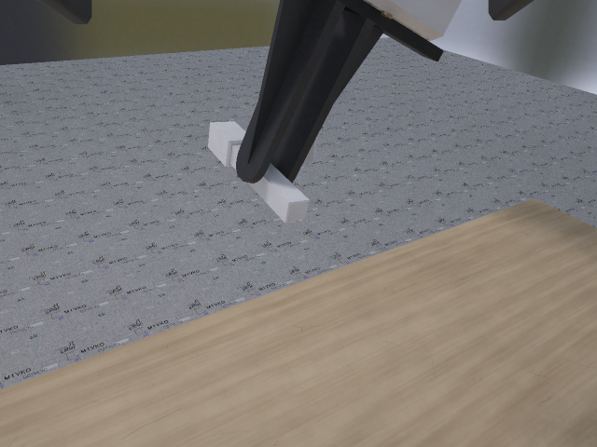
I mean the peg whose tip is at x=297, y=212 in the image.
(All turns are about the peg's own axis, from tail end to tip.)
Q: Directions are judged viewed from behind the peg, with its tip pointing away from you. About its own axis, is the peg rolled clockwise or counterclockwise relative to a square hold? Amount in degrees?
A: Clockwise, 18.7°
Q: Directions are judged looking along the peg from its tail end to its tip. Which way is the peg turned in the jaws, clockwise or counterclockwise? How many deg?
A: Clockwise, 18.7°
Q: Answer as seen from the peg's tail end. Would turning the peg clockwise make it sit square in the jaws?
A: No
